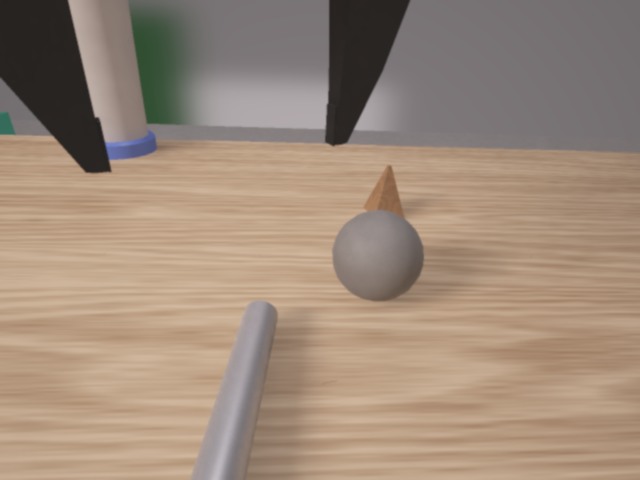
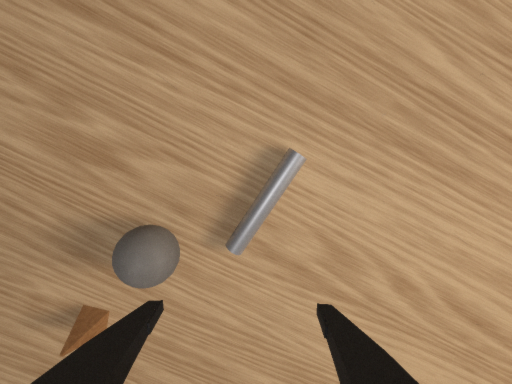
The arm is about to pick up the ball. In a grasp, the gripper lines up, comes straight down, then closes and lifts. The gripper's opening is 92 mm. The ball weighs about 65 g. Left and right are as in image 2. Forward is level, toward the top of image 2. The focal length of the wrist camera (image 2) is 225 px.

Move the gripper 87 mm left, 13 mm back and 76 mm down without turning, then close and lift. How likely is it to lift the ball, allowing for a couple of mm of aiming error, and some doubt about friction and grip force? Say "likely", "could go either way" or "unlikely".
likely
